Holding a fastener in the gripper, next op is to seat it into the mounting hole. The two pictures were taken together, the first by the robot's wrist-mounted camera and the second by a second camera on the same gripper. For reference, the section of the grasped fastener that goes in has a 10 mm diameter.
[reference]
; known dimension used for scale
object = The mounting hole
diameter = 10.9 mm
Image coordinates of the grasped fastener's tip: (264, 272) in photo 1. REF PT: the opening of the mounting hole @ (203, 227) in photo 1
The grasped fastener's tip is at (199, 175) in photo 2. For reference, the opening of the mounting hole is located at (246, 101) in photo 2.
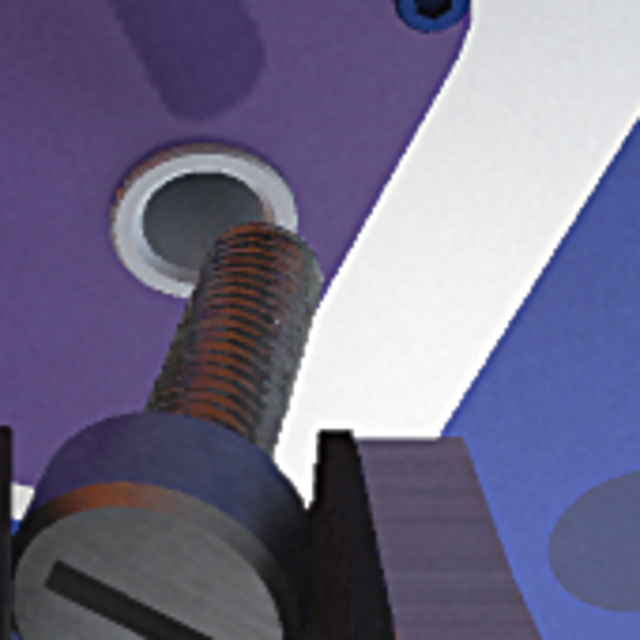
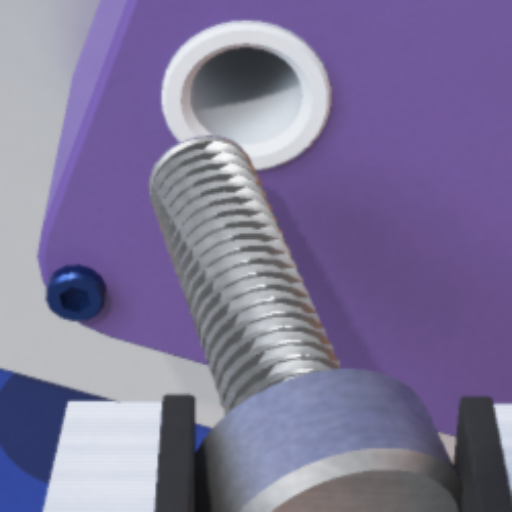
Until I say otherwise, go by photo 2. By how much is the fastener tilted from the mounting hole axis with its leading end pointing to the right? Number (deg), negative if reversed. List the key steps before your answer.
Leading end at (199, 175)
30 mm back along its center line: (293, 418)
If it were straight, that would be at (188, 394)
The difference has a component of 106.4 px to the right
At about 13.21 px/mm, that's 106.4 / 13.21 = 8.1 mm
Its back end leans asin(8.1 / 30) = 16° that way, so its leading end points to the left
Final answer: -16
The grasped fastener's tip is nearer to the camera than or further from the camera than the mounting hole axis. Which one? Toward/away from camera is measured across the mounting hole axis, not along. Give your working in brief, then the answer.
Photo 2: leading end at (199, 175), mounting hole at (246, 101)
Photo 1: leading end at (264, 272), mounting hole at (203, 227)
Let g be the gap along the axis, d the offset away from photo 2's camera, and s the offset to the right in photo 2
s ≈ -4.2 mm
In photo 2 it looks 6.8 mm out along the axis: 0.5 g + 0.86 d + 0.02 s = 6.8
In photo 1 it looks 4.1 mm out along the axis: 0.6 g - 0.79 d - 0.12 s = 4.1
Solving: g = 9.4 mm, d = 2.6 mm
Final answer: further
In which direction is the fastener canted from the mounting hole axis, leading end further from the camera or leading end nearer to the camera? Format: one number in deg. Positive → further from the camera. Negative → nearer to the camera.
-6
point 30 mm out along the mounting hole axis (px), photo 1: (229, 472)
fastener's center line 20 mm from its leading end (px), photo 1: (217, 410)
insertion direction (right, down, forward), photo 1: [0.00, -0.51, 0.86]
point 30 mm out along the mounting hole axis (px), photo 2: (246, 291)
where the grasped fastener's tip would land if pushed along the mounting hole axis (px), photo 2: (201, 122)
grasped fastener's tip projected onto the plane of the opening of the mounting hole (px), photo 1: (254, 205)
